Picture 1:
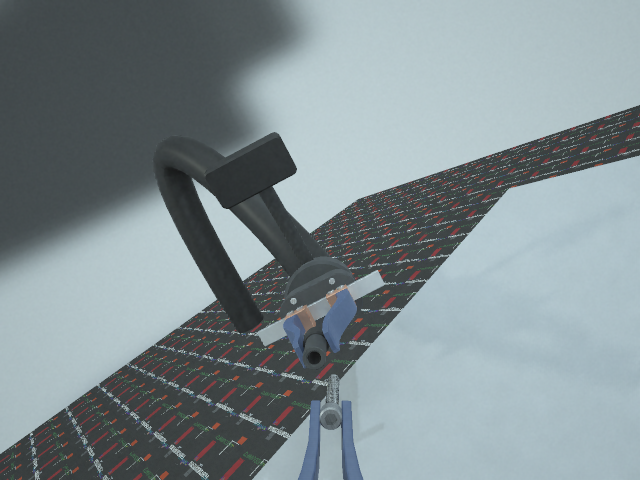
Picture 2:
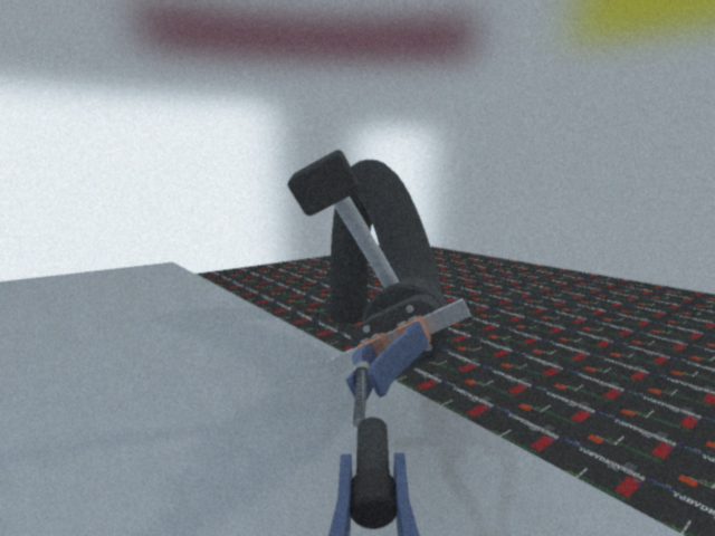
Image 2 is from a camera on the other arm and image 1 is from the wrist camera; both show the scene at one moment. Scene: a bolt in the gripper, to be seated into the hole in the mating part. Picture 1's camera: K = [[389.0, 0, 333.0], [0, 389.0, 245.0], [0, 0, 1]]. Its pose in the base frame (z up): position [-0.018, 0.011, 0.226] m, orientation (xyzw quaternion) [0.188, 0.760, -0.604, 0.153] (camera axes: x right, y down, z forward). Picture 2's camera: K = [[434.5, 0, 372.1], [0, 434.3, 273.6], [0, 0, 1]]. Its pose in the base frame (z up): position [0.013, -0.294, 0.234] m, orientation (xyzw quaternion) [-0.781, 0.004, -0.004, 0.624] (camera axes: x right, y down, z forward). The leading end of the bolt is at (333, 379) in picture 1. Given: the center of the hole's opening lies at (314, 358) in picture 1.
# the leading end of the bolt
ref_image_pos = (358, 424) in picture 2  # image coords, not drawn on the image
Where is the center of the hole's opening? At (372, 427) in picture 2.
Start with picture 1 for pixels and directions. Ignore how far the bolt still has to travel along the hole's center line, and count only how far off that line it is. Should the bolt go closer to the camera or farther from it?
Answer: Closer
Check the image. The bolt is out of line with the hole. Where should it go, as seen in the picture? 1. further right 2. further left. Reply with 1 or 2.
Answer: 2
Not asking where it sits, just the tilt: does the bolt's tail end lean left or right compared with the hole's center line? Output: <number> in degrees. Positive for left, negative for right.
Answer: 2.1
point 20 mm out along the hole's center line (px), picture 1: (312, 374)
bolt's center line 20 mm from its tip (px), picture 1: (332, 399)
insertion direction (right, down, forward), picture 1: [-0.01, -0.02, 1.00]
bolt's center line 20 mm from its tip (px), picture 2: (361, 390)
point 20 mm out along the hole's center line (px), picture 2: (371, 391)
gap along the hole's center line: 11.4 mm
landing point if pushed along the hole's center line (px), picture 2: (358, 446)
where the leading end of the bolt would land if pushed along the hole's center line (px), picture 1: (333, 370)
